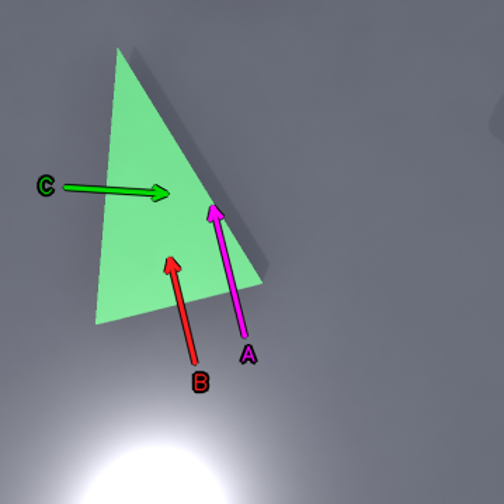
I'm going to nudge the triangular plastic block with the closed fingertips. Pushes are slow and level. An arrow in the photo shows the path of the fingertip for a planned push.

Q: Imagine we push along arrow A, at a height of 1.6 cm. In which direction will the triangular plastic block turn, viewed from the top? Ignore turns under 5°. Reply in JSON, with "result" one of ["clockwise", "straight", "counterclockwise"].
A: {"result": "counterclockwise"}
